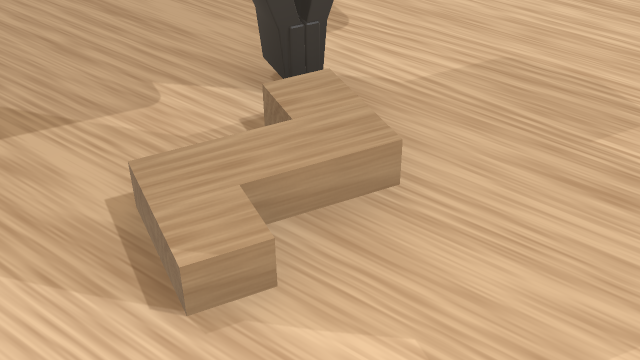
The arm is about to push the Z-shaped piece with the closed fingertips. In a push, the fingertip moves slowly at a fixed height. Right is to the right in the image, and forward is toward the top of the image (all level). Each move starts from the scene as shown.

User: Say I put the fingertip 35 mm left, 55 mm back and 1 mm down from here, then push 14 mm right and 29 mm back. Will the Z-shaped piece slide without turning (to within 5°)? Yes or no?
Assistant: No

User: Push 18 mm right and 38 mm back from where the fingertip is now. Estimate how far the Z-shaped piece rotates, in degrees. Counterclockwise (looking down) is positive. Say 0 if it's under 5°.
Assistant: -19

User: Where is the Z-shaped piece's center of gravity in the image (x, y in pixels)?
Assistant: [268, 173]
